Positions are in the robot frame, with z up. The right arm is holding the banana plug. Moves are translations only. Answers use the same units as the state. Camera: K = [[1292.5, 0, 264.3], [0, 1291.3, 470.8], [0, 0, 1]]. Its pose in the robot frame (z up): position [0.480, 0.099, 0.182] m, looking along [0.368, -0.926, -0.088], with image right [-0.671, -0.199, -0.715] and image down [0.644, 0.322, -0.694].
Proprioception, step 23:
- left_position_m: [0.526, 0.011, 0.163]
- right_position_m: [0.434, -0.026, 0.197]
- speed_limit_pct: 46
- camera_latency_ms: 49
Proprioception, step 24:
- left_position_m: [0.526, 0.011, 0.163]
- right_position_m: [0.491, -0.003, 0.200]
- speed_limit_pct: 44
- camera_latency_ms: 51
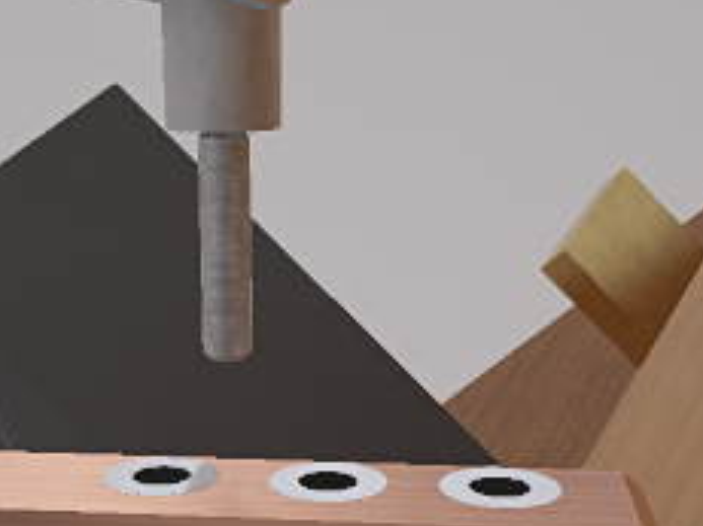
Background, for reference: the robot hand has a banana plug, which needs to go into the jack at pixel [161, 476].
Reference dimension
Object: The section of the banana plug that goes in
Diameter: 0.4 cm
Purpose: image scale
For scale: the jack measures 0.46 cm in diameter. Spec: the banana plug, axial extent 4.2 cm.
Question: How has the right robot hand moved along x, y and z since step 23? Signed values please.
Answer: [0.057, 0.023, 0.003]

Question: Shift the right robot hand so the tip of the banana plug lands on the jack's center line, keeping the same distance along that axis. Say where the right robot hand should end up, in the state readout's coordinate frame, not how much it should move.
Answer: [0.494, 0.005, 0.203]

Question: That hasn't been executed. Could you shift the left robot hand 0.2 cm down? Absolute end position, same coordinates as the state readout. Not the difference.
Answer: [0.526, 0.011, 0.161]
